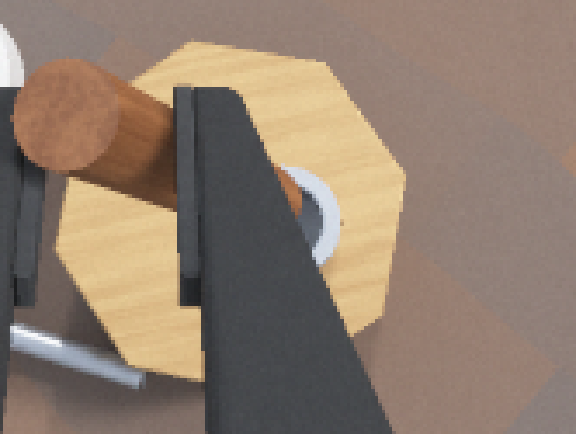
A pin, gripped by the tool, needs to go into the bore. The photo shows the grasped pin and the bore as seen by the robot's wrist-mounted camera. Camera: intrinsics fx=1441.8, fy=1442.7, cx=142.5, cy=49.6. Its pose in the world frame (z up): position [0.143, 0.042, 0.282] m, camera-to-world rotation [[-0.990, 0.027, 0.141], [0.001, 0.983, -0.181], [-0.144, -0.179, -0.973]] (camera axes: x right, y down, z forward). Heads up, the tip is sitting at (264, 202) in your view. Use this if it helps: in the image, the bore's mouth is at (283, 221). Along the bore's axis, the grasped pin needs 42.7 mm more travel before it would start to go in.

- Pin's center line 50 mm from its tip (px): (150, 151)
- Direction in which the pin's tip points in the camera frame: [0.32, 0.20, 0.92]
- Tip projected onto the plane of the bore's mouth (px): (280, 221)
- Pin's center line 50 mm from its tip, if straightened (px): (235, 165)

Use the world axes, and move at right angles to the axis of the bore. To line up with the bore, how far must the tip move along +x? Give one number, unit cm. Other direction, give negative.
-0.06

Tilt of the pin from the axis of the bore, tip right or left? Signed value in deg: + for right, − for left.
11

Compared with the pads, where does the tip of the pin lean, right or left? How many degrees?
Right, 19 degrees

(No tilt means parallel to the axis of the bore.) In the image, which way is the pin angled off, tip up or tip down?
Tip down

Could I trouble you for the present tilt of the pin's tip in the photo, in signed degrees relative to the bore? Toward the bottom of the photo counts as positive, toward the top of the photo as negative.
+2°

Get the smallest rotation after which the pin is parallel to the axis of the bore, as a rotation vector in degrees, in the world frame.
[-2, -11, 0]

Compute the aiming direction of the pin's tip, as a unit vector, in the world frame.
[-0.18, 0.03, -0.98]

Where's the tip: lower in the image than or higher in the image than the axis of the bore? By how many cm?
0.00 cm
